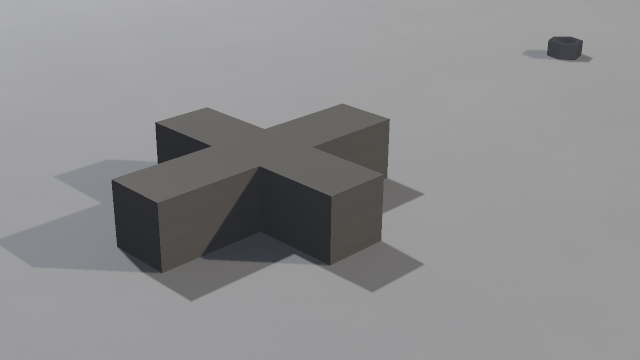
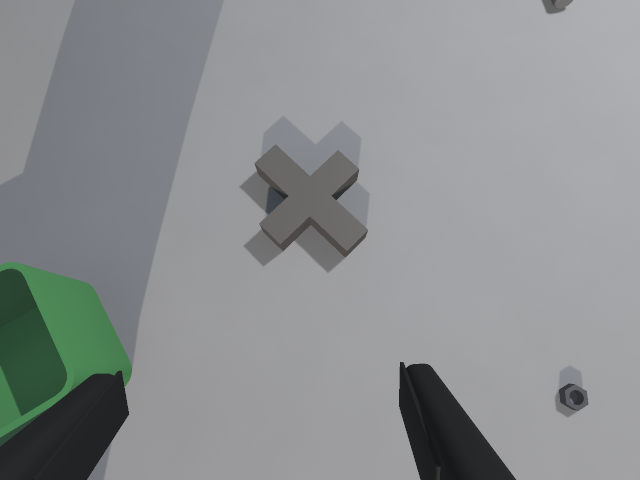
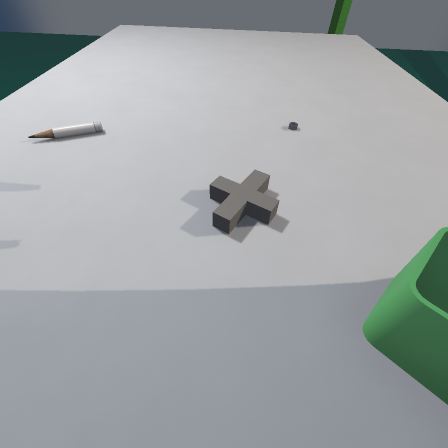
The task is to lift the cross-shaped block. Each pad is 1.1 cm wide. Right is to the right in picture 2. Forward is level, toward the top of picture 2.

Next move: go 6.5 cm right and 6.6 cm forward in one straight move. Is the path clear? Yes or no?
Yes
